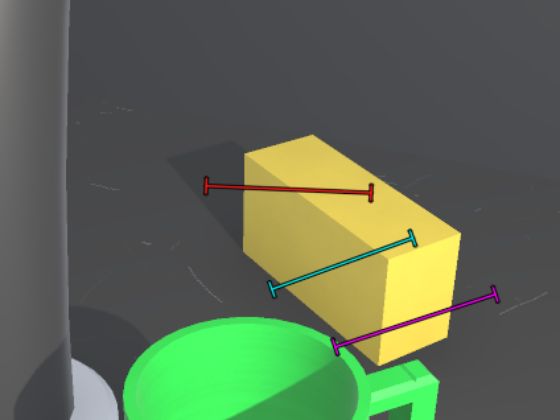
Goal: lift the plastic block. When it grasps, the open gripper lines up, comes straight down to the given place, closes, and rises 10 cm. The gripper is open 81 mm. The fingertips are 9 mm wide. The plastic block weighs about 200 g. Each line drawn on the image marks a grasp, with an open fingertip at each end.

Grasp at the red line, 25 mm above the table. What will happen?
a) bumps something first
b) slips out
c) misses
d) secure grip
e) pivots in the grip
b
